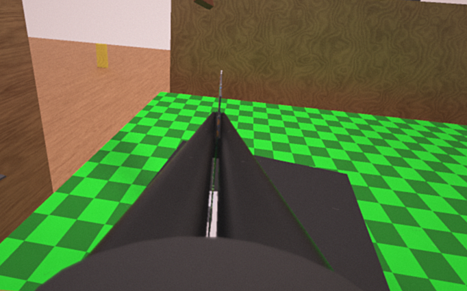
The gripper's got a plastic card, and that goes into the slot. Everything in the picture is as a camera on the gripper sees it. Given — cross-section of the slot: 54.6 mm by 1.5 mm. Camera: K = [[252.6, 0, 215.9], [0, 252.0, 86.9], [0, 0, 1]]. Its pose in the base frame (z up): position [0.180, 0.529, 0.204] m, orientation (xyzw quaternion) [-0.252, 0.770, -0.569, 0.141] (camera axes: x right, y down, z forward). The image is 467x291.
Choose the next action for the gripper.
It's lined up and straight, so guide it straight in.
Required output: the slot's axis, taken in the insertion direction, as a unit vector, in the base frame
[0.00, 0.00, -1.00]
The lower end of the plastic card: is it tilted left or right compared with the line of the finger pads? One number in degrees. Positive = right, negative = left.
0
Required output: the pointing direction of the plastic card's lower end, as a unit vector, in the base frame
[-0.01, 0.01, -1.00]
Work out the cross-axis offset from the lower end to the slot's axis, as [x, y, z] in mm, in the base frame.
[0.1, -0.2, 0.0]
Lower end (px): (211, 199)
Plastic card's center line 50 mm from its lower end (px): (216, 135)
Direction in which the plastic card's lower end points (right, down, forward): [-0.07, 0.95, 0.30]
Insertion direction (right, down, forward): [-0.07, 0.95, 0.31]
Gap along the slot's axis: 35 mm
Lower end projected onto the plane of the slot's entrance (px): (208, 237)
